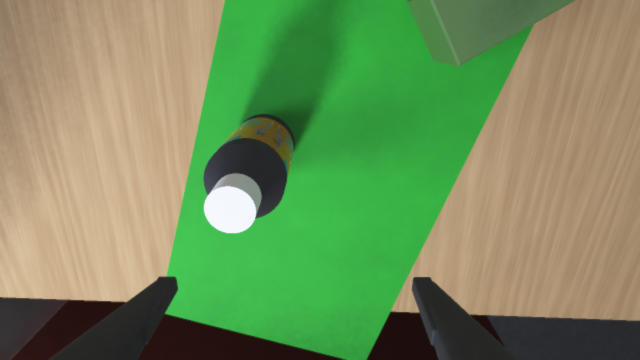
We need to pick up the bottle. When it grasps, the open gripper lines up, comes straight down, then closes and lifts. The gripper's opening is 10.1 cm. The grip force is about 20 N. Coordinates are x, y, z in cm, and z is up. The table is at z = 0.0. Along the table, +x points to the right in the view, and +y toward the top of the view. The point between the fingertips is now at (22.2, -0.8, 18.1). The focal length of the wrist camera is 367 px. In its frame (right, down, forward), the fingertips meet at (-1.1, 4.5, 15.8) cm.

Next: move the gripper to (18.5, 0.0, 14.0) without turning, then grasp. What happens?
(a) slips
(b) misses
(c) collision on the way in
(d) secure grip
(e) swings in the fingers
b
